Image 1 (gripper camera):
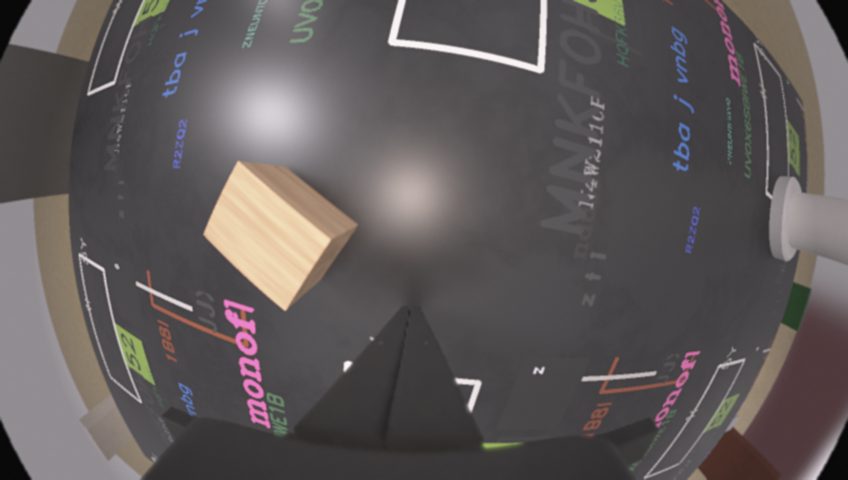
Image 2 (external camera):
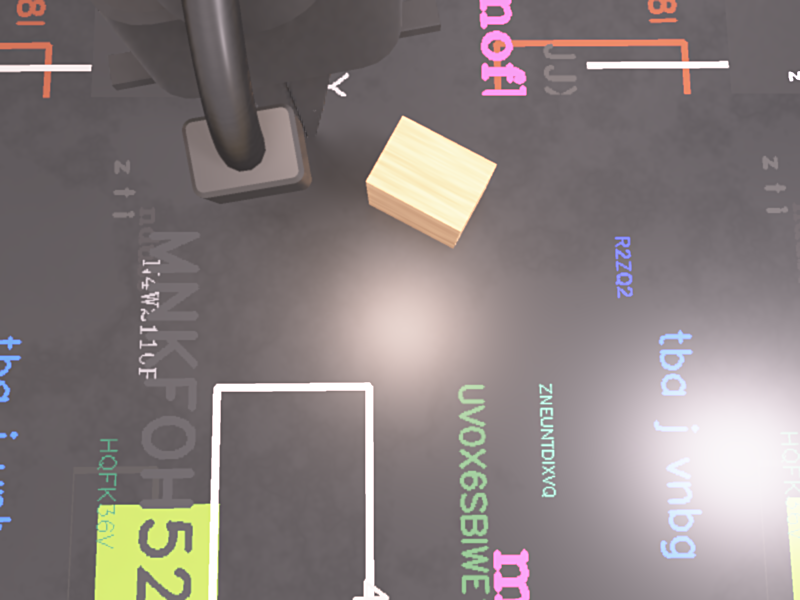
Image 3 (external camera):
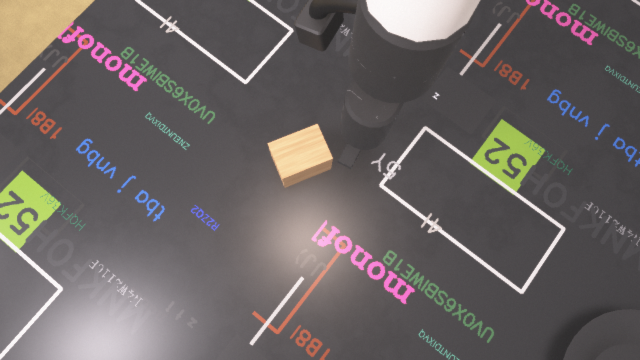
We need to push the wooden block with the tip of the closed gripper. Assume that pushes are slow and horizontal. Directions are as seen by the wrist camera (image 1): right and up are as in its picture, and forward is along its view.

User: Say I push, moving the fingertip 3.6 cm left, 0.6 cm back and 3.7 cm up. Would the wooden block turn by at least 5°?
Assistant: Yes.

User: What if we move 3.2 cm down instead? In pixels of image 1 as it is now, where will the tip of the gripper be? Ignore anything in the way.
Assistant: (411, 373)
